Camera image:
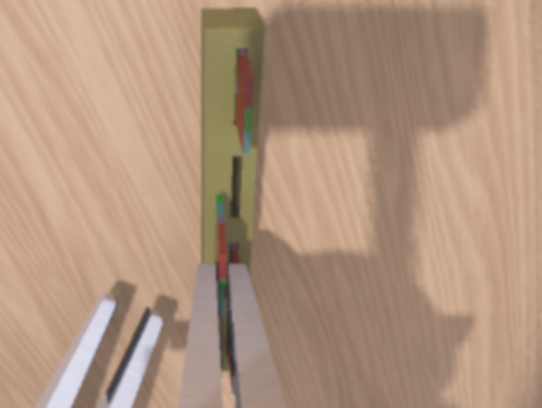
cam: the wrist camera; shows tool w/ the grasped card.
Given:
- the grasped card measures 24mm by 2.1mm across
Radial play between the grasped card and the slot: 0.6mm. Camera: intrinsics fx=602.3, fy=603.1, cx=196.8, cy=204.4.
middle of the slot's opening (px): (236, 187)
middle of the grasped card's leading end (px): (218, 223)
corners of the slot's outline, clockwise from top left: (232, 155), (242, 155), (239, 217), (230, 218)
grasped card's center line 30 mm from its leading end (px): (222, 282)
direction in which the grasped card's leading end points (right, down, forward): [-0.01, -0.57, 0.82]
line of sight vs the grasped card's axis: 36°
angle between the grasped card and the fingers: 5°
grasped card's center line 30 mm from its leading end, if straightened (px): (227, 283)
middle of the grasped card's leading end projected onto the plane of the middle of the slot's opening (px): (217, 214)
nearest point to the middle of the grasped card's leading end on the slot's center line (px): (237, 196)

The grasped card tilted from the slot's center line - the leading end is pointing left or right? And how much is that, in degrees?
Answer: right, 3°

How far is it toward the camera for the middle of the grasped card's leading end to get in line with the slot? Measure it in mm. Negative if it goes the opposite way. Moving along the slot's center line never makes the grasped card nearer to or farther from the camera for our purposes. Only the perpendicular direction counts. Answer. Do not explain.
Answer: 9.7

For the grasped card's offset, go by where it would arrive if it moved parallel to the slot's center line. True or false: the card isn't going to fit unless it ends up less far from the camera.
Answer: True
